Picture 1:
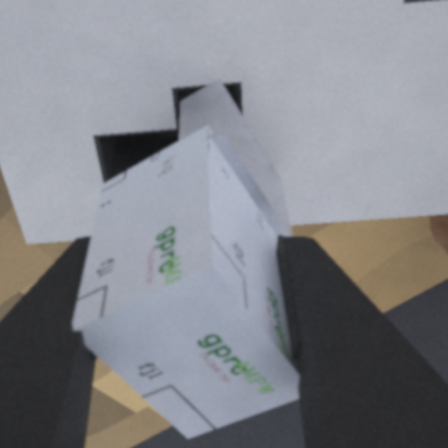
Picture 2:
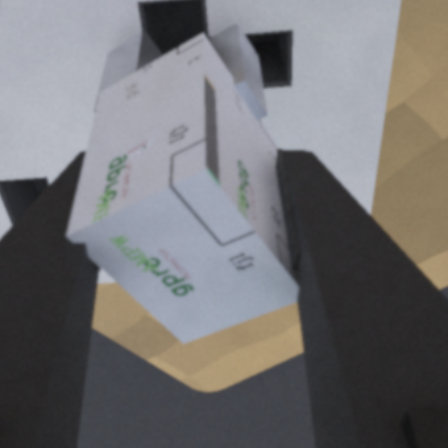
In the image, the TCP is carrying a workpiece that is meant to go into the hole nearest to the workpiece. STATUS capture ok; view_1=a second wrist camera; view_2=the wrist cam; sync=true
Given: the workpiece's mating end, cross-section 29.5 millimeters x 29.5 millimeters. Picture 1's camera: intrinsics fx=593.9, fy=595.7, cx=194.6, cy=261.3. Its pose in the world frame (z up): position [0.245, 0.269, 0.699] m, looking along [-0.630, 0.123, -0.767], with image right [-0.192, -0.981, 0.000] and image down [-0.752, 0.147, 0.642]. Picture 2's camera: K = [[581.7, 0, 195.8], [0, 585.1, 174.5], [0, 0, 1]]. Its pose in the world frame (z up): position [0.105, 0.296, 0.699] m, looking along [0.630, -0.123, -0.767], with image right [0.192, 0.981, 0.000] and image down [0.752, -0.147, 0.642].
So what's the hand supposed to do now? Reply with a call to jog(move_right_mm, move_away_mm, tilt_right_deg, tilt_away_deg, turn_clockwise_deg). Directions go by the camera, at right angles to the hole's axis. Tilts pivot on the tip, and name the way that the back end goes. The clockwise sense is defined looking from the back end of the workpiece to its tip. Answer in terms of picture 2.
jog(6.2, -0.1, 0, 0, 27)
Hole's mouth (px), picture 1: (171, 158)
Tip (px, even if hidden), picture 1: (197, 158)
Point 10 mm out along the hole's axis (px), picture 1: (169, 180)
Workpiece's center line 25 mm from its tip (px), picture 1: (197, 220)
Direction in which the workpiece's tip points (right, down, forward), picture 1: [0.00, -0.64, 0.77]
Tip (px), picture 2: (194, 67)
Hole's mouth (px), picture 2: (219, 64)
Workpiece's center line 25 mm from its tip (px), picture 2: (193, 127)
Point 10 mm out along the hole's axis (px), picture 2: (221, 86)
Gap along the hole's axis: 0.6 mm
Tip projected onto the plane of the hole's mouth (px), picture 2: (194, 66)
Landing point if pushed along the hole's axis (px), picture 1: (197, 156)
